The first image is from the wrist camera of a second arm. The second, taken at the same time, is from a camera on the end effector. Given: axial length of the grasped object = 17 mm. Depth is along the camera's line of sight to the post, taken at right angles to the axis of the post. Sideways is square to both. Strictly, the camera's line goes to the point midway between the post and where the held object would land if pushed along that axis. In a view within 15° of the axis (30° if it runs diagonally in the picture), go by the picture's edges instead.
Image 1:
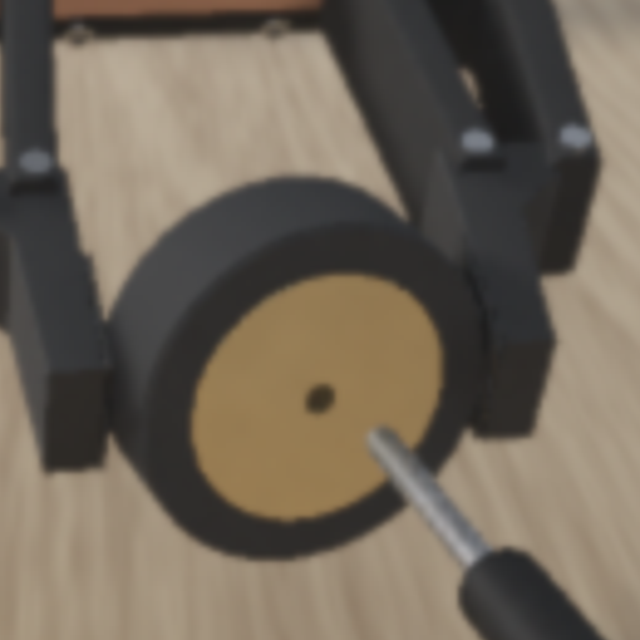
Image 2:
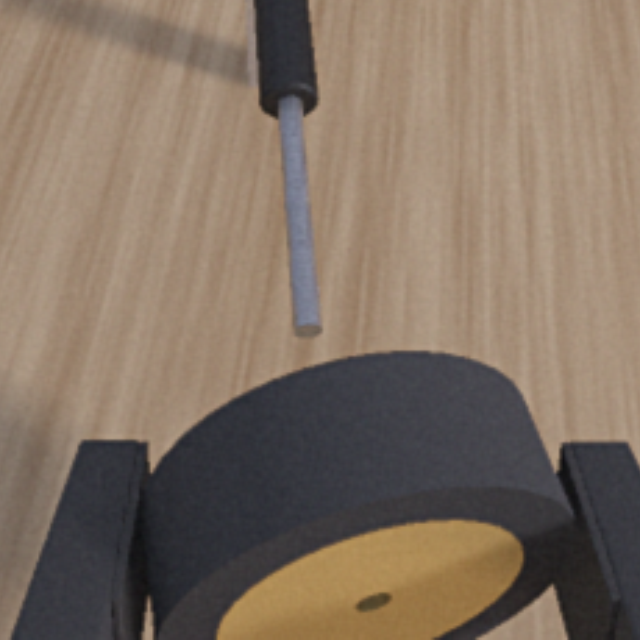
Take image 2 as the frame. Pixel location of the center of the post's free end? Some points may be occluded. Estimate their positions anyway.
(308, 331)

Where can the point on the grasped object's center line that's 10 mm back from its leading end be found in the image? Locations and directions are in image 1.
(289, 365)

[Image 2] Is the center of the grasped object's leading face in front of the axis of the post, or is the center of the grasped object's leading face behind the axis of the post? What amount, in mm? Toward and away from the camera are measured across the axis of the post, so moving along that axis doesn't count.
1.5 mm behind

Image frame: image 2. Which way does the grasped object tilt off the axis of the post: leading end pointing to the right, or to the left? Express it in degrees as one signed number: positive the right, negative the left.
-9

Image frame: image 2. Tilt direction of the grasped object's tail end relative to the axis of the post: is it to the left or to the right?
Right

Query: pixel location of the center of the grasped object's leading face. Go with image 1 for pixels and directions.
(320, 399)

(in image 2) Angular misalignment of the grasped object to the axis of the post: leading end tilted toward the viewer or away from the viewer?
Away

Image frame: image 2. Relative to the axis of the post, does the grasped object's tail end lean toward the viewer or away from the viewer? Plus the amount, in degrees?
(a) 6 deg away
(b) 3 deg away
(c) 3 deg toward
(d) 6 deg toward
d

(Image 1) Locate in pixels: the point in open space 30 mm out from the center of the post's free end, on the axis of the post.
(312, 356)

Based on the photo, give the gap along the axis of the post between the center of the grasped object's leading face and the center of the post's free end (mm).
17.8

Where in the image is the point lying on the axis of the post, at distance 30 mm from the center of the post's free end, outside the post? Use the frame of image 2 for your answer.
(327, 566)

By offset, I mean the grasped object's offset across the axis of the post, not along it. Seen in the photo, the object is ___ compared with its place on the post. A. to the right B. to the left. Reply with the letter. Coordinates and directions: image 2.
A

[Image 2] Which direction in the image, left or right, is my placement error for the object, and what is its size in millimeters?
Right, 2.5 mm

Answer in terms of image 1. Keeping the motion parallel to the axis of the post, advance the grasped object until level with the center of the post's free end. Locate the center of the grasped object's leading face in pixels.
(361, 452)

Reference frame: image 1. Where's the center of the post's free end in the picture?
(381, 441)

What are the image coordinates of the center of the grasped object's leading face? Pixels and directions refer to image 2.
(338, 464)

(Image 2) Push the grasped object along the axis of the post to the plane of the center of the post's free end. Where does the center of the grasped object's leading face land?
(326, 334)

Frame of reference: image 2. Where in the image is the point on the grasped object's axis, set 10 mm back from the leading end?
(358, 543)
